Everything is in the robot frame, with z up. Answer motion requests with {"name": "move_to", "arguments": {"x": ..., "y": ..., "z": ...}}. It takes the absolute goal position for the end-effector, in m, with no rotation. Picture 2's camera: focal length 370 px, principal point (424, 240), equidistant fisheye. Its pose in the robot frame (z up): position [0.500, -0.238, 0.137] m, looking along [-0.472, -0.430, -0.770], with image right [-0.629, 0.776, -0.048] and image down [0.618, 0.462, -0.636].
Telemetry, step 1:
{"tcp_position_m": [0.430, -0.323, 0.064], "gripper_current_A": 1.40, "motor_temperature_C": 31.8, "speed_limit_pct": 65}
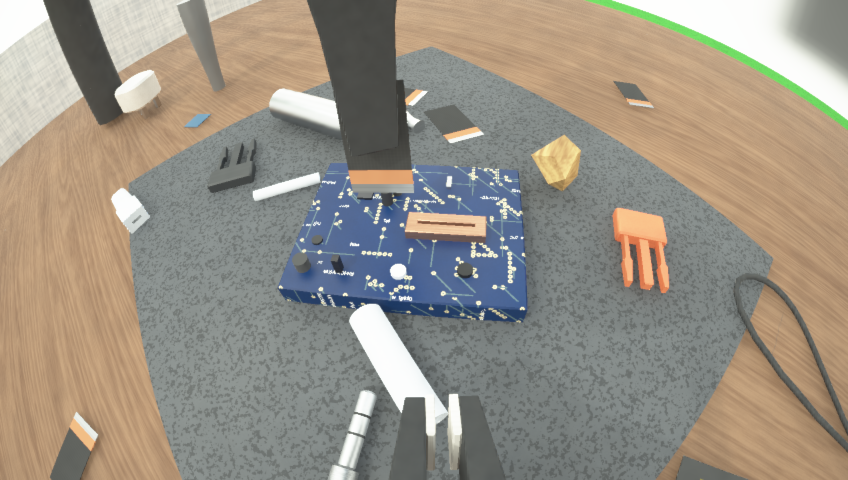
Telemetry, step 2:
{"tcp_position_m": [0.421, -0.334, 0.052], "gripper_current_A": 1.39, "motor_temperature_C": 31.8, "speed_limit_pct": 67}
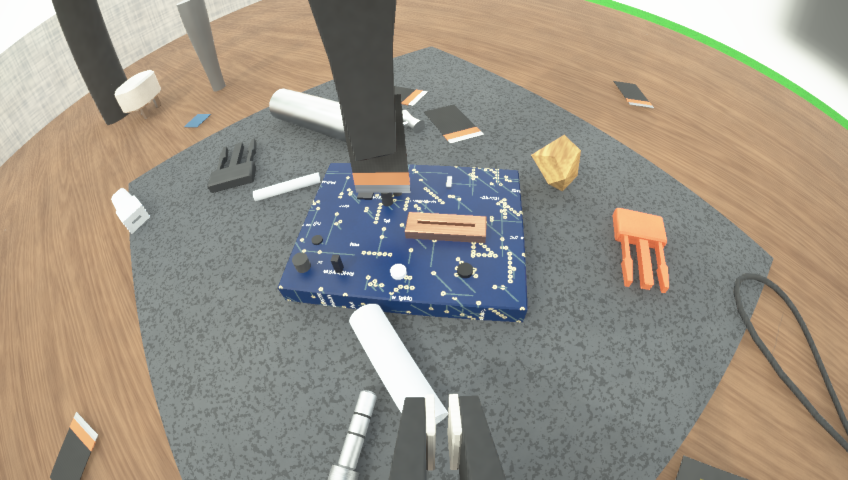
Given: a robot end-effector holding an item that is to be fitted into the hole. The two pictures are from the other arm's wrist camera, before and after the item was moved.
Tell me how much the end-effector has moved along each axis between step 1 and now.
[-0.009, -0.011, -0.012]

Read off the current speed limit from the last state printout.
67%
